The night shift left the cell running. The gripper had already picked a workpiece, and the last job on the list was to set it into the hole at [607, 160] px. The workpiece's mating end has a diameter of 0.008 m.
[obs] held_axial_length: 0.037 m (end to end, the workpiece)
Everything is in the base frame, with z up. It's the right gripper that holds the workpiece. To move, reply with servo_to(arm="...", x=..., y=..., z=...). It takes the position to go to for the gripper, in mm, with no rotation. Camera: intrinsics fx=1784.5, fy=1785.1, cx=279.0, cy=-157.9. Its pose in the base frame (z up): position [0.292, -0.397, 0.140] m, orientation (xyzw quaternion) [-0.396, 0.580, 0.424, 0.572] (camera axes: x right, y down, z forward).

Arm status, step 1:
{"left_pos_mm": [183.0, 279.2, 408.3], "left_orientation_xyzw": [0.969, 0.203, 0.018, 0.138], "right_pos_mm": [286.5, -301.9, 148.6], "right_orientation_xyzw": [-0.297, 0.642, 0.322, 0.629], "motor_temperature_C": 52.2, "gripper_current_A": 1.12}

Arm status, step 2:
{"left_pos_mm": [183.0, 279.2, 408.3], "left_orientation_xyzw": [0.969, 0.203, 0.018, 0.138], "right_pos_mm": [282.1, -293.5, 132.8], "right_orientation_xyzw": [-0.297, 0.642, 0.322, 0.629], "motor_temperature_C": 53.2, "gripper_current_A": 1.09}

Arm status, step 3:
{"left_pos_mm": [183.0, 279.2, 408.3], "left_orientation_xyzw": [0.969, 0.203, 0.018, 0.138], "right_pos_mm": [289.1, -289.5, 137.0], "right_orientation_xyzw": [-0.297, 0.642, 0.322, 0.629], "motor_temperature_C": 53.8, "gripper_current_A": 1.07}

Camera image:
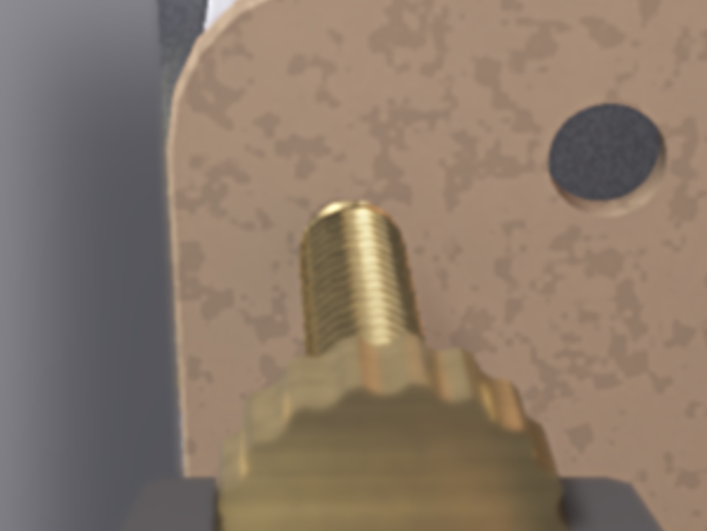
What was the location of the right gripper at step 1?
[286.5, -301.9, 148.6]

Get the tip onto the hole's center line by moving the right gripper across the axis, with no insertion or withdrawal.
servo_to(arm="right", x=294.0, y=-292.4, z=118.0)
